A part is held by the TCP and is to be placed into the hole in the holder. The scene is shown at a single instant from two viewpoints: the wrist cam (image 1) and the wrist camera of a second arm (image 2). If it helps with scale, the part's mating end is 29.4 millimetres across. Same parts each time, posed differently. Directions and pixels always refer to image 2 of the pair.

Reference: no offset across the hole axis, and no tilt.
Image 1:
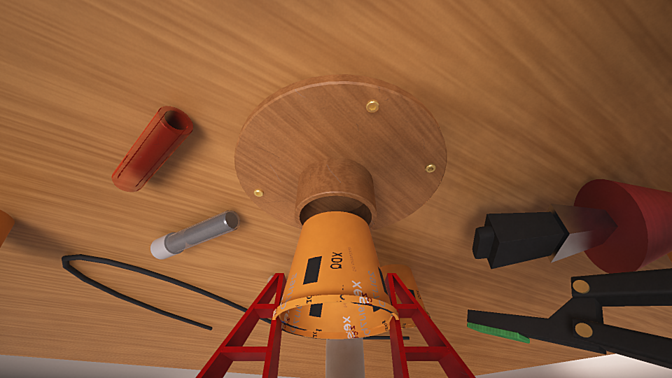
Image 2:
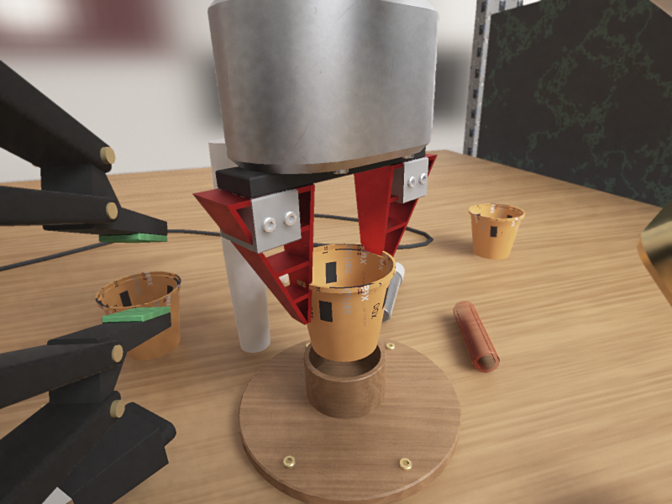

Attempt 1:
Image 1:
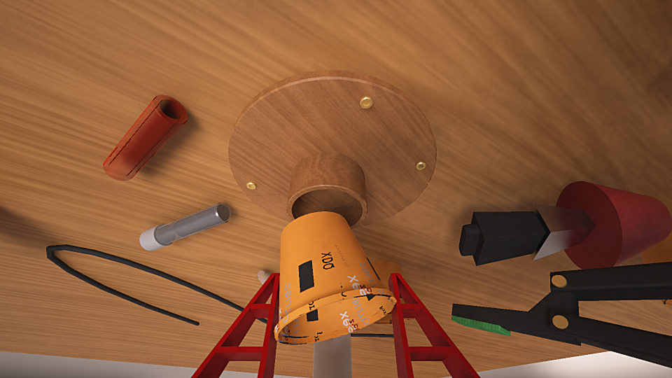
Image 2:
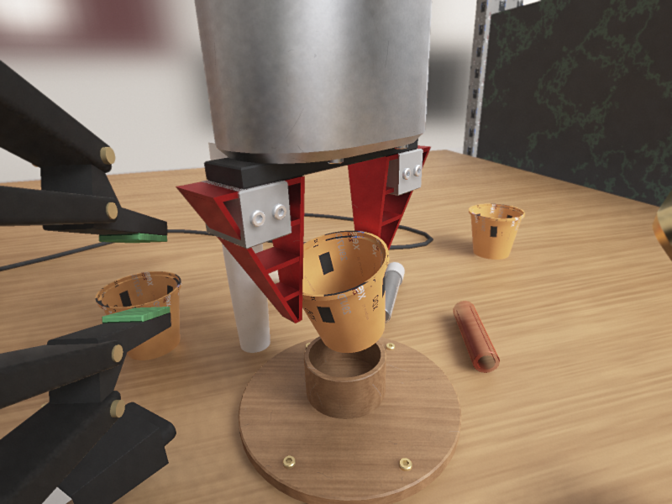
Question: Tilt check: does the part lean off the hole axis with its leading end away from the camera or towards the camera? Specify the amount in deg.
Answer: away, 11 deg
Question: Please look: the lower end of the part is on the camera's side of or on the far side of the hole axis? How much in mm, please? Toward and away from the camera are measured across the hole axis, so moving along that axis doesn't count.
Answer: far side, 4 mm
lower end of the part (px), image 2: [352, 327]
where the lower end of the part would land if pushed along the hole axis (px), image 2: [352, 348]
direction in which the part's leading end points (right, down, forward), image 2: [0.22, 0.81, 0.54]

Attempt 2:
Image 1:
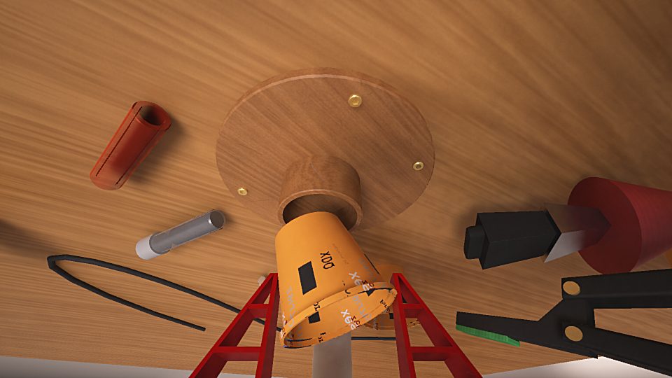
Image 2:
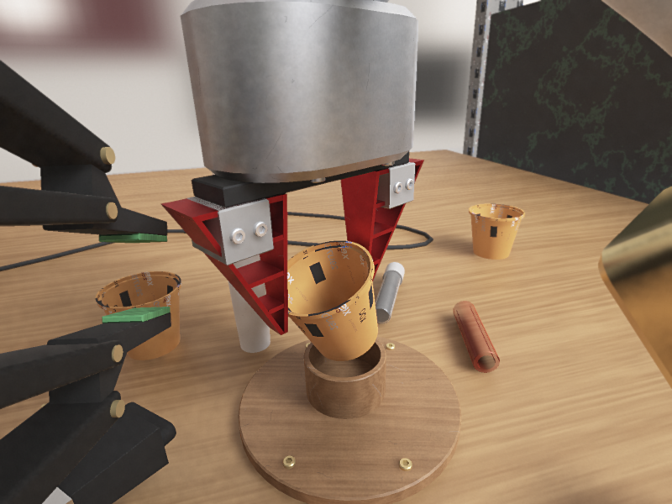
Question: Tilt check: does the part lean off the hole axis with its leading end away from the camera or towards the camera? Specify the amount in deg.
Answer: away, 15 deg
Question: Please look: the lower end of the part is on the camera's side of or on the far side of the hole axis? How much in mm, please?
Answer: far side, 6 mm
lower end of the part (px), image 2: [346, 334]
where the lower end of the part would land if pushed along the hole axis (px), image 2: [347, 345]
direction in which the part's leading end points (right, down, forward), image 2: [0.30, 0.75, 0.58]

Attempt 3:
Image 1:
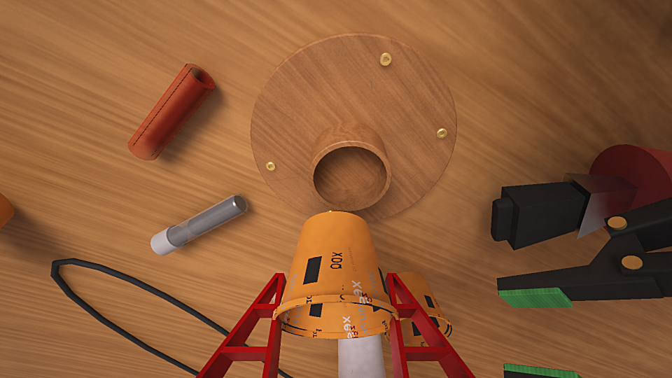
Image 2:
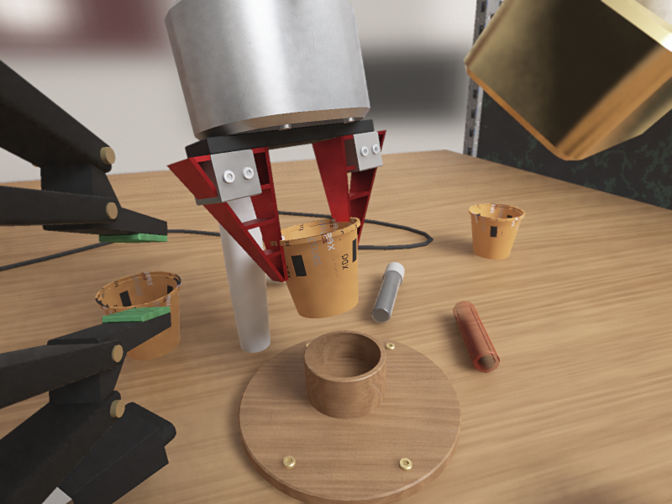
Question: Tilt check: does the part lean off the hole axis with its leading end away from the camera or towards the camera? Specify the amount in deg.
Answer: towards, 10 deg
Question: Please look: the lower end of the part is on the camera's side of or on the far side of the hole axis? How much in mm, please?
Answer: far side, 17 mm
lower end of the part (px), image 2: [328, 305]
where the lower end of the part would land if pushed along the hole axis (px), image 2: [329, 332]
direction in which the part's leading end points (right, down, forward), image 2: [0.19, 0.96, 0.22]
